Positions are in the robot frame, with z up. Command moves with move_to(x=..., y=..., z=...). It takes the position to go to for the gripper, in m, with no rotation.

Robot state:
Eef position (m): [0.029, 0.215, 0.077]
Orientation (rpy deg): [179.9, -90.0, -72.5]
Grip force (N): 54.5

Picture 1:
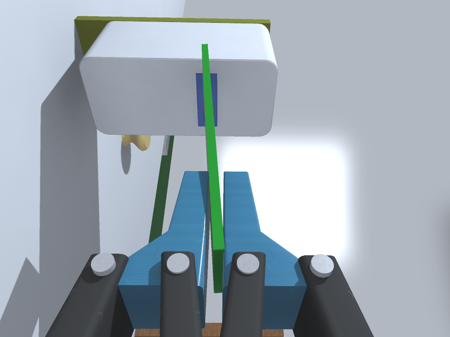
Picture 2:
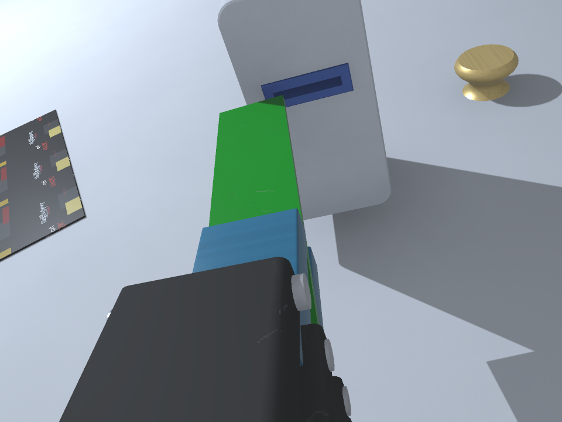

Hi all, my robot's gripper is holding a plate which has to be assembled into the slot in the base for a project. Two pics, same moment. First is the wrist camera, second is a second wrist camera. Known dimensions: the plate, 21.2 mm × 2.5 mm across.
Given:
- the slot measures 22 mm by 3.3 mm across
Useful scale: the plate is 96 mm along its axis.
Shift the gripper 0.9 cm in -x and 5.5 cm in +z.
move_to(x=0.020, y=0.215, z=0.132)
